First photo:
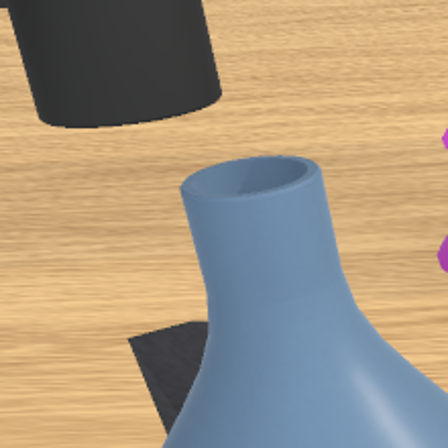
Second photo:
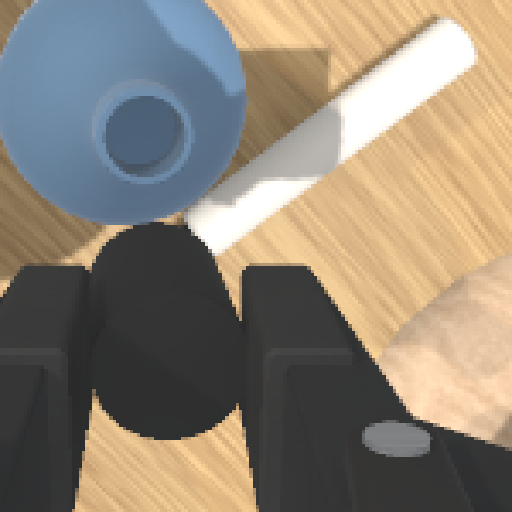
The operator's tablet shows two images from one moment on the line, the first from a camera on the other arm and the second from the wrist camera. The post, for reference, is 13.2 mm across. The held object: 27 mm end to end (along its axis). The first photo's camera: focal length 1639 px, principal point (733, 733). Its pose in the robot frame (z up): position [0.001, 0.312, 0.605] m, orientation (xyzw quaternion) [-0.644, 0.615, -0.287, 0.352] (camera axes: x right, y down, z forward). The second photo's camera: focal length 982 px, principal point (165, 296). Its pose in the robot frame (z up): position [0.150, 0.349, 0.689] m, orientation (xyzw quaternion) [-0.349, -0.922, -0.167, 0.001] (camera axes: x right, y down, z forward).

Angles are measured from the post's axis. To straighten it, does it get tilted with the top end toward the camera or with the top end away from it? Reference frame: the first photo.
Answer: Top toward
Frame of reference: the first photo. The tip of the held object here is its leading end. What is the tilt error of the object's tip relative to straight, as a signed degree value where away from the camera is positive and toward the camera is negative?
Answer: -3°
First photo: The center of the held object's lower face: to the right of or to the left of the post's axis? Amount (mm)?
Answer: 9.2 mm left
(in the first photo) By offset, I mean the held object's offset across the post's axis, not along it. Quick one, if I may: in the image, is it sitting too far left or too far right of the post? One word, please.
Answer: left
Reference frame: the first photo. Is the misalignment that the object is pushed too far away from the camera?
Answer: Yes
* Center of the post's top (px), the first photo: (250, 176)
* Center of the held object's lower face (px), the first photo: (132, 107)
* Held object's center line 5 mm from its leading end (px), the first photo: (118, 54)
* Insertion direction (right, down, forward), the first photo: [0.06, 0.81, 0.59]
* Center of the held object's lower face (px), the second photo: (154, 285)
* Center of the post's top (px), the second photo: (145, 137)
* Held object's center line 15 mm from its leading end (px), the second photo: (162, 327)
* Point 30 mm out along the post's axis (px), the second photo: (173, 181)
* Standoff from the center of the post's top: 3.6 mm
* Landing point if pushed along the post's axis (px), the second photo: (151, 277)
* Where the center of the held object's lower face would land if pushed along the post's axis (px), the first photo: (142, 144)
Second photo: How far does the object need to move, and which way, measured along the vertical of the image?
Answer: 19.4 mm toward the top
